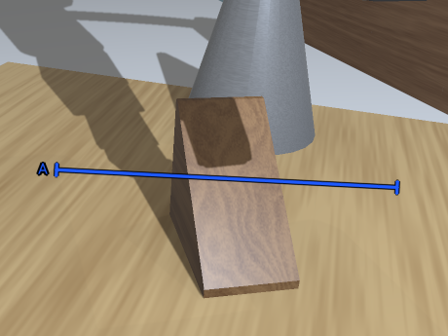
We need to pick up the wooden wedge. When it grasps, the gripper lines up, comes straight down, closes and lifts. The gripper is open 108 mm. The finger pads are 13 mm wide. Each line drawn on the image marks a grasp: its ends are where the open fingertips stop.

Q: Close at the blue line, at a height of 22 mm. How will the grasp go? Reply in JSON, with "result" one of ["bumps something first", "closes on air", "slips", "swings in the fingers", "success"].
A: {"result": "success"}
